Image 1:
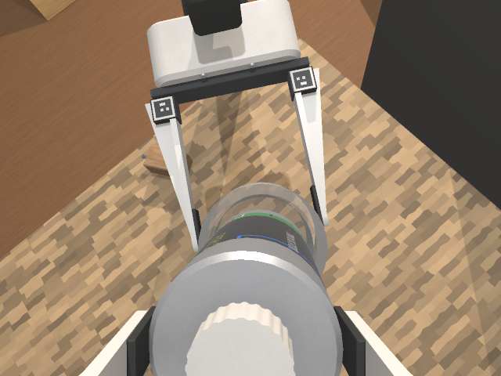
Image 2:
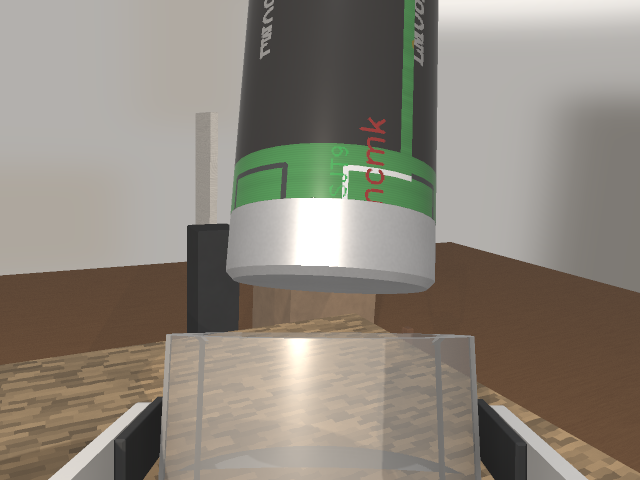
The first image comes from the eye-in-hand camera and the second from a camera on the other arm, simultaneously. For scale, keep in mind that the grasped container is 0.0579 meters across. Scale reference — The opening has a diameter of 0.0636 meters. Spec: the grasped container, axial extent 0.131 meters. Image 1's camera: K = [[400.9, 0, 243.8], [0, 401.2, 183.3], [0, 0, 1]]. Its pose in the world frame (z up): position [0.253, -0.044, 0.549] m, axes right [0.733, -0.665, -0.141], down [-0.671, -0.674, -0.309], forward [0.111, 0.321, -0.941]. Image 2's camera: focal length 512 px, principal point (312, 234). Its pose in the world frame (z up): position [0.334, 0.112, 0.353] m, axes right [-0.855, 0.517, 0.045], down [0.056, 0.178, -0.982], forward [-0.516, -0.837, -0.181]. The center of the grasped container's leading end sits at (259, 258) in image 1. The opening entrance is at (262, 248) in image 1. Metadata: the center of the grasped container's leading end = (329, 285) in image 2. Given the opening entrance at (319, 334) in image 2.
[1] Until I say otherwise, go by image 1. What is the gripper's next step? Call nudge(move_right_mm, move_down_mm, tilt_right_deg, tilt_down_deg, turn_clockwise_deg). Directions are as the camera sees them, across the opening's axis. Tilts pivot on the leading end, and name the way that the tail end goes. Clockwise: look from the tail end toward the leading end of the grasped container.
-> nudge(2.1, -3.2, 3, -1, 0)
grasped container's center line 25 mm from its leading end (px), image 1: (257, 269)
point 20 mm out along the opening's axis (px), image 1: (263, 255)
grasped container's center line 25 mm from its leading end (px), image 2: (333, 199)
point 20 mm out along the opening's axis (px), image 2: (319, 261)
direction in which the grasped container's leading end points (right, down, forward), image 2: [-0.05, 0.98, -0.18]
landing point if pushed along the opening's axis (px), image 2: (329, 334)
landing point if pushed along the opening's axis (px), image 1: (259, 253)
